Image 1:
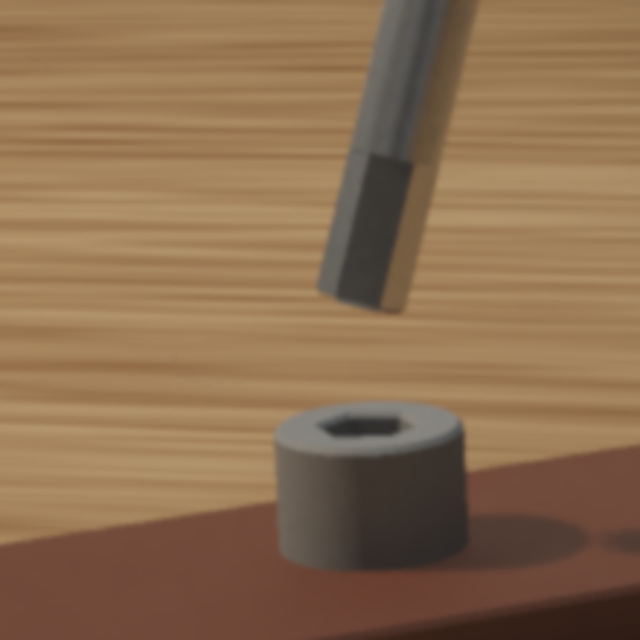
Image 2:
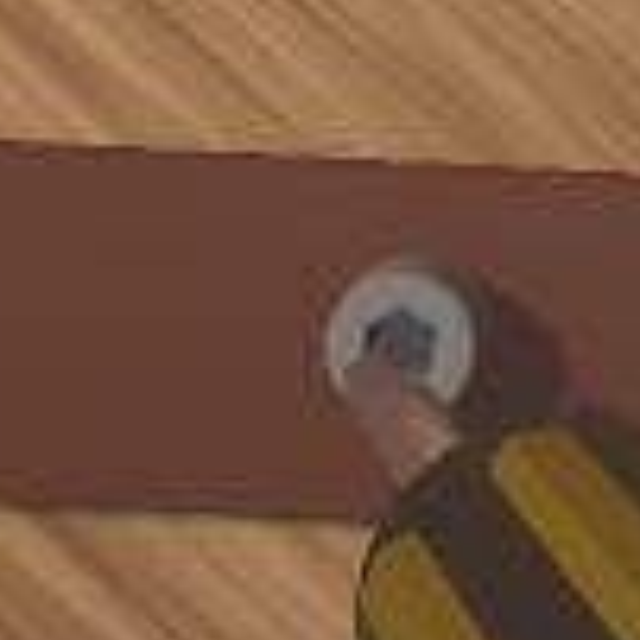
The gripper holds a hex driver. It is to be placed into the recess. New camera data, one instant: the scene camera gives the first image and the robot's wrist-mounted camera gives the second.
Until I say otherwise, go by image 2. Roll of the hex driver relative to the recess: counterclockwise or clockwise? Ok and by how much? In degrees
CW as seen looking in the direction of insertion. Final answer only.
3.0° counterclockwise
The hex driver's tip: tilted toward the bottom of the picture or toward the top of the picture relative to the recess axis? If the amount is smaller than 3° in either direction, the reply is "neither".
neither
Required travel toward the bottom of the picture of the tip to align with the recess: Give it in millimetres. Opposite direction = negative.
-1
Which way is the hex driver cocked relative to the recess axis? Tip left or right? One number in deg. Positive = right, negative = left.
-18.0
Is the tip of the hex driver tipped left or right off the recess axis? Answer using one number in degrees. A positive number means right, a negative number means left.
-18.0
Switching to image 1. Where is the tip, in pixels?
[359, 305]
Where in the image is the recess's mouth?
[368, 424]
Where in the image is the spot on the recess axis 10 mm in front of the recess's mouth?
[361, 277]
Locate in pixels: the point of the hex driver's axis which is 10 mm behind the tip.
[394, 156]
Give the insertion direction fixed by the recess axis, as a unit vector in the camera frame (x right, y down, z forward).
[0.05, 0.96, 0.26]
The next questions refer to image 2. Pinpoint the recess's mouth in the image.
[400, 349]
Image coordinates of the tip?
[378, 380]
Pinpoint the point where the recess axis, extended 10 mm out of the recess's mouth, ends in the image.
[381, 378]
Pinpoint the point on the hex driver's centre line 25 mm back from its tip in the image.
[434, 457]
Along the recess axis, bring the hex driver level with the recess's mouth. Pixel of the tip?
[393, 356]
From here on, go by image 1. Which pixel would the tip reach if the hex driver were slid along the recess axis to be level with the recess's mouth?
[365, 427]
